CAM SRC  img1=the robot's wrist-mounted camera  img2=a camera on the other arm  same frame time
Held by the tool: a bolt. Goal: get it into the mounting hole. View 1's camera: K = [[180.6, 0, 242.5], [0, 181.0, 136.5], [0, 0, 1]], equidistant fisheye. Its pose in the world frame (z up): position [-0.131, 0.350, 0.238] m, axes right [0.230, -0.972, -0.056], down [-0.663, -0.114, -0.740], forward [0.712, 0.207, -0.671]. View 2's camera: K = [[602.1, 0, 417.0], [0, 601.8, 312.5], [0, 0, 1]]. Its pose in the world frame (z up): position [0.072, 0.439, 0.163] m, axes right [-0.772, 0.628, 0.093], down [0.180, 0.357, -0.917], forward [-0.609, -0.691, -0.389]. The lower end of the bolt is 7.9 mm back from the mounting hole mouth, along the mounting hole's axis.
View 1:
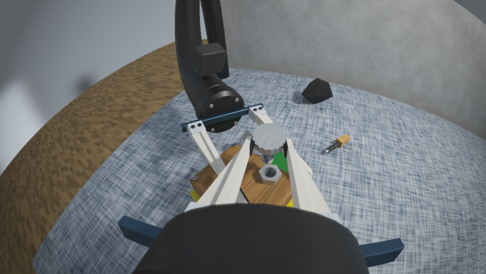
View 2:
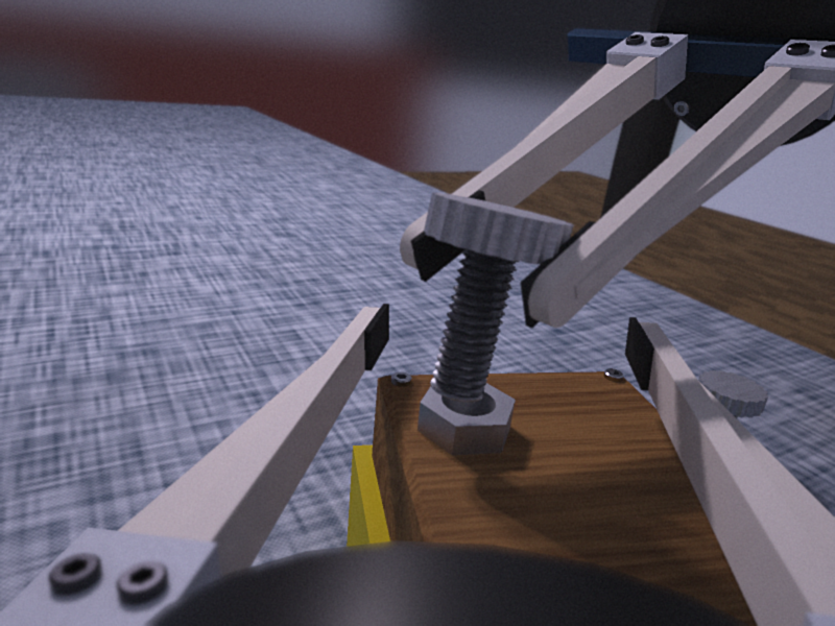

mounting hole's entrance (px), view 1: [270, 172]
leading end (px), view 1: [267, 159]
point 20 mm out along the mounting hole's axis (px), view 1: [271, 159]
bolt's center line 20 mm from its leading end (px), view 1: [268, 148]
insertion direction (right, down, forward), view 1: [0.06, 0.74, 0.67]
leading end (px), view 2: [456, 391]
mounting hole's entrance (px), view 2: [468, 400]
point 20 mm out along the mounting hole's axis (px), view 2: [479, 323]
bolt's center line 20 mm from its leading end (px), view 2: [478, 303]
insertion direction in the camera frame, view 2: [-0.09, 0.92, 0.39]
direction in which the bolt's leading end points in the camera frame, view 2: [-0.21, 0.95, 0.24]
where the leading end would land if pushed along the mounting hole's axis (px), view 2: [452, 422]
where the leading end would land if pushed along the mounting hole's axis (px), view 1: [266, 164]
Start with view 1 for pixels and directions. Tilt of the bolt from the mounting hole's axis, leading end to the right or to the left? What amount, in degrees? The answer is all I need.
left, 1.1 degrees
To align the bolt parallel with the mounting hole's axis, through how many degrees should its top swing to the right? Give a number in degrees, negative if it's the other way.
-1.1
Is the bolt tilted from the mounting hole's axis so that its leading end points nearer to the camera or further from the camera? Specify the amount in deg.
further, 10.9 degrees
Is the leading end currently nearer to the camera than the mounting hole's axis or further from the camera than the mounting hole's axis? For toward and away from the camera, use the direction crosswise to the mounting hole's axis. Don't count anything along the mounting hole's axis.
further
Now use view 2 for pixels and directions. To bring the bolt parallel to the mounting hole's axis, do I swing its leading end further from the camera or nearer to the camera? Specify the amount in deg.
further, 9.2 degrees
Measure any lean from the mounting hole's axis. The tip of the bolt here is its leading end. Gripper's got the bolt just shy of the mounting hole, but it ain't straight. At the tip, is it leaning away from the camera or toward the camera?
Toward
